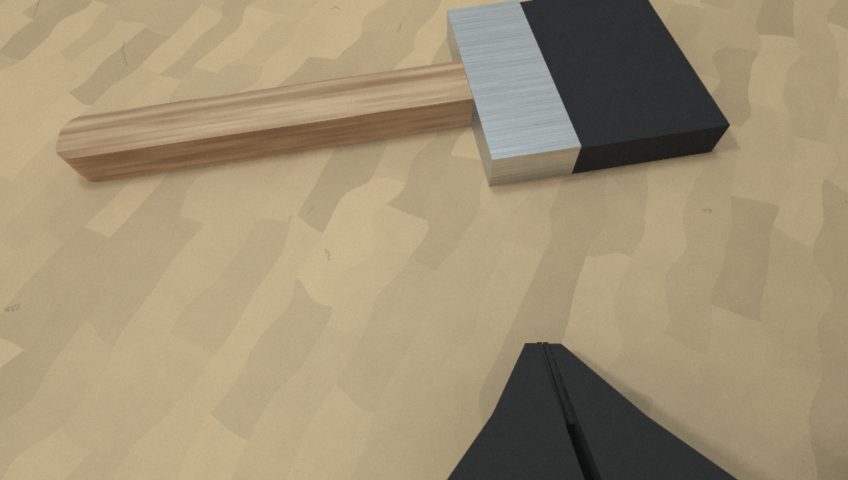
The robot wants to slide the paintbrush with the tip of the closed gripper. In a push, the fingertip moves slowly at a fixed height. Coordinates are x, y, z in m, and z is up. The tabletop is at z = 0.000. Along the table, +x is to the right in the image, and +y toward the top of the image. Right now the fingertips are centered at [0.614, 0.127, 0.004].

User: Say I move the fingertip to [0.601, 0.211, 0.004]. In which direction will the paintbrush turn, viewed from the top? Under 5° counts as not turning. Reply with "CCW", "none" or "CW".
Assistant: none

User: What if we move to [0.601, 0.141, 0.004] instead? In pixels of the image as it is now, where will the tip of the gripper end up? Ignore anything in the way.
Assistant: [484, 297]
